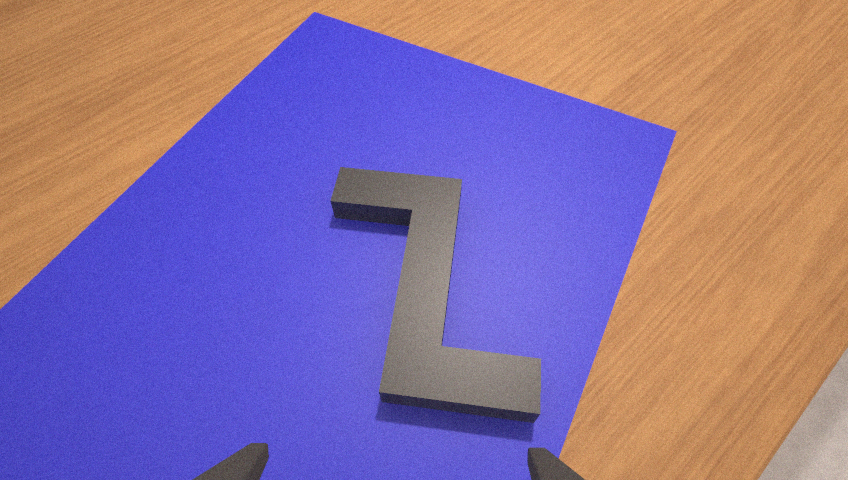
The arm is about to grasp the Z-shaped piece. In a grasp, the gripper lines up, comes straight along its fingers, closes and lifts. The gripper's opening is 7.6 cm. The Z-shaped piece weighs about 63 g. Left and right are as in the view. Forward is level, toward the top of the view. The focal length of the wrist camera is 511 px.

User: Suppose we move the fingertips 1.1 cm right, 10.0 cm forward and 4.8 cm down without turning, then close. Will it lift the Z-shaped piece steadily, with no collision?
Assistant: No
